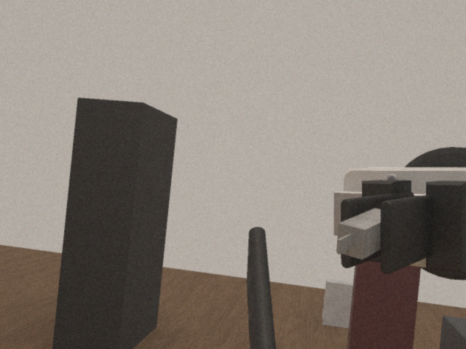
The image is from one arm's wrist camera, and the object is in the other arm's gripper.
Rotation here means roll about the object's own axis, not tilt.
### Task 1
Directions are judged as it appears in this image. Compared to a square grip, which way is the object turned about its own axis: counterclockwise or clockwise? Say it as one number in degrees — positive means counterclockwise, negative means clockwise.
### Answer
-9
